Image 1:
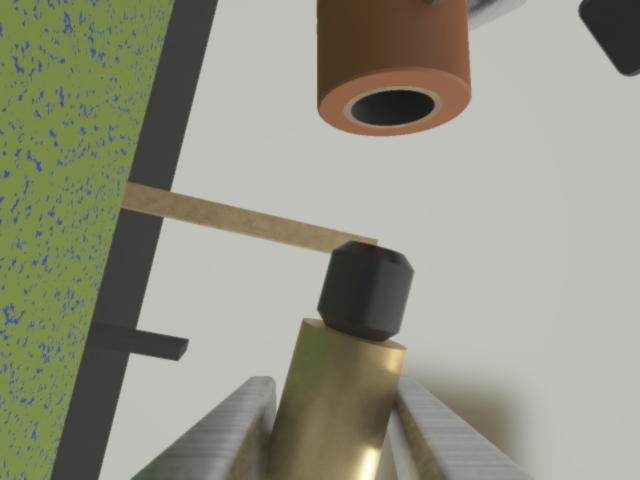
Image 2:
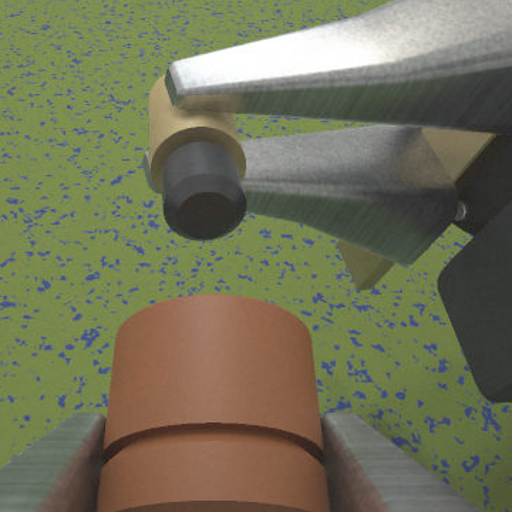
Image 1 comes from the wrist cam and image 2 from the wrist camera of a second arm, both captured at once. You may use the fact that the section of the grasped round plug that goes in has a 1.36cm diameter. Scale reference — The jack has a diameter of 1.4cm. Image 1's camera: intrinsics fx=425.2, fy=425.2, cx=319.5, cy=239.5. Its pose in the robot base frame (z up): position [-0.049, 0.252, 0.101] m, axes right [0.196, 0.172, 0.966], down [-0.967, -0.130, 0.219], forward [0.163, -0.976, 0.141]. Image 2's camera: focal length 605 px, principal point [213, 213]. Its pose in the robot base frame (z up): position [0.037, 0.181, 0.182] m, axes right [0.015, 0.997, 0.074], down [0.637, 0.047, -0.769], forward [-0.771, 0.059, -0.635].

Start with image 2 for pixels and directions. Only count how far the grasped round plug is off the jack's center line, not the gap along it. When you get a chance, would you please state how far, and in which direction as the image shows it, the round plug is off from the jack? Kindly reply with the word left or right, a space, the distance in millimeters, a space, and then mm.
left 1.1 mm
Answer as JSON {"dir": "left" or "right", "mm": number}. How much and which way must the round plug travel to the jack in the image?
{"dir": "right", "mm": 1.1}
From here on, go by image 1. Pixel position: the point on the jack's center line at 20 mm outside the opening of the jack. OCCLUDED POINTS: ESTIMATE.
[395, 226]
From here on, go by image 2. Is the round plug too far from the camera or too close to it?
Too far from the camera, by 3.0 mm.
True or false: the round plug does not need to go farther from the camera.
True
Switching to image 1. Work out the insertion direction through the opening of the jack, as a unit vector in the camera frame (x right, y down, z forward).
[-0.01, -0.99, 0.13]
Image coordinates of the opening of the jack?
[392, 109]
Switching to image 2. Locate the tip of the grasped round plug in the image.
[206, 216]
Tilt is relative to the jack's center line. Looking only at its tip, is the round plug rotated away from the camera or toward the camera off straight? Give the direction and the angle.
Toward the camera, 15°
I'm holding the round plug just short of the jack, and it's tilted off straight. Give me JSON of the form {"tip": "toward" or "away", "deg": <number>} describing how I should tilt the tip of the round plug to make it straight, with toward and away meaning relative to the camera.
{"tip": "away", "deg": 15}
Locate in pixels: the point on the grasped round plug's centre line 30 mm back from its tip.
[191, 126]
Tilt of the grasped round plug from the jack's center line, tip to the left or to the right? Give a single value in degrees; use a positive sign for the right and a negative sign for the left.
+6
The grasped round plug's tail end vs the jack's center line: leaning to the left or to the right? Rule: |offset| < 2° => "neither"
Left
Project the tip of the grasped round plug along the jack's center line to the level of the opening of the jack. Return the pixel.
[205, 353]
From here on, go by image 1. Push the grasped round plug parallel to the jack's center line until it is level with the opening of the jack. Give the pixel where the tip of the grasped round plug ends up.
[373, 110]
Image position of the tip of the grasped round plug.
[376, 248]
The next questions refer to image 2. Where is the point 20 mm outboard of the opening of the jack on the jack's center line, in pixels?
[213, 222]
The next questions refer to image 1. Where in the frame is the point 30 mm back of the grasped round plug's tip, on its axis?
[327, 433]
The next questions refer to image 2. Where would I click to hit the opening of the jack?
[213, 343]
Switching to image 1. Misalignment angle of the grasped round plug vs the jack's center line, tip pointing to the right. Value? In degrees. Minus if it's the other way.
+16
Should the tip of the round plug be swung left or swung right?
It should be swung left.
